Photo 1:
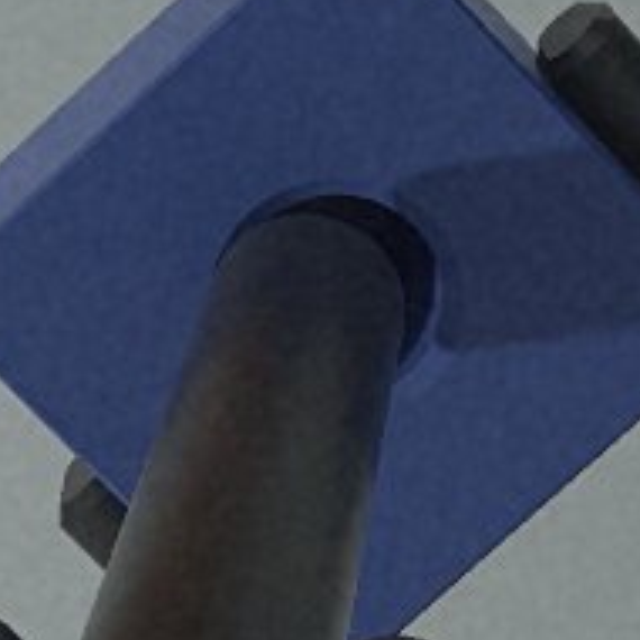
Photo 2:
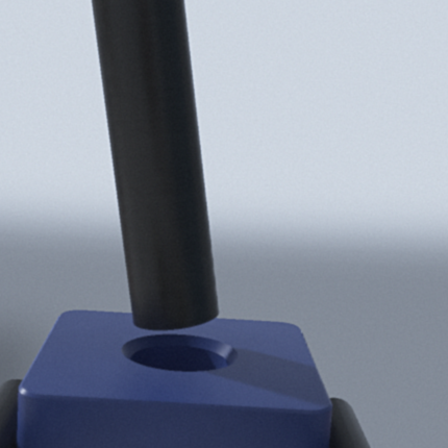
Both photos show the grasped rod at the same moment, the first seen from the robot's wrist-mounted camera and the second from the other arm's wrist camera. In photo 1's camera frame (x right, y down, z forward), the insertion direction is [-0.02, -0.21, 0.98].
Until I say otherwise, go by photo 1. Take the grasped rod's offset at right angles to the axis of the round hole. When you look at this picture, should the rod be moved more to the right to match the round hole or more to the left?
right
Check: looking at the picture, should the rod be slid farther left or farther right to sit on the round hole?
Farther right
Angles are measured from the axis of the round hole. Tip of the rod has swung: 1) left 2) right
2
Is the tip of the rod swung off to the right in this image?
Yes.
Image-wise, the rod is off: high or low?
High
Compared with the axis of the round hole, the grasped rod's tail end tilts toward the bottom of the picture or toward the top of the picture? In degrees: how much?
7 degrees down
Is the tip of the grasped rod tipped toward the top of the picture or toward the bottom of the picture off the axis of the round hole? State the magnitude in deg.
7 degrees up
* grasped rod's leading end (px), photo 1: (307, 306)
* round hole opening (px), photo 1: (337, 303)
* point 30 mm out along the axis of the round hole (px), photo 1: (348, 391)
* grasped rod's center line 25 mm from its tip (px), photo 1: (277, 415)
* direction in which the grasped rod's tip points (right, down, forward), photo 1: [0.10, -0.32, 0.94]
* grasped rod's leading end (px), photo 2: (176, 316)
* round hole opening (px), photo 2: (180, 351)
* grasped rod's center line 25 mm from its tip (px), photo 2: (162, 201)
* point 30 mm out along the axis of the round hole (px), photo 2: (188, 211)
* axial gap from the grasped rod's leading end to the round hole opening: 6.6 mm
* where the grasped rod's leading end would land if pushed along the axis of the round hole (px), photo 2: (174, 346)
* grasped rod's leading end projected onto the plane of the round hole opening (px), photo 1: (305, 289)
